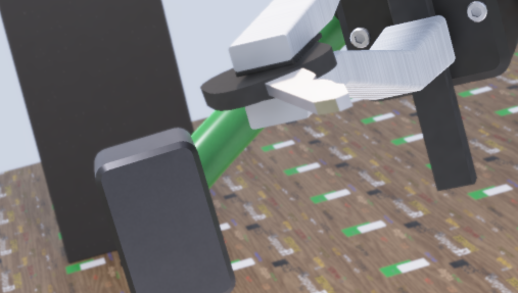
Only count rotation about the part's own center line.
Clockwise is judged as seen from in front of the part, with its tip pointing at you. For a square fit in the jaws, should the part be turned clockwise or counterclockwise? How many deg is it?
clockwise, 4°
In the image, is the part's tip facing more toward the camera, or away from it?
toward
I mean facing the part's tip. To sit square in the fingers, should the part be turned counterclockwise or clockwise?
clockwise
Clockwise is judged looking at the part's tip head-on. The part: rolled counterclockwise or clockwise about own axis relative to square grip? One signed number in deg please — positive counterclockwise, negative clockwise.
4
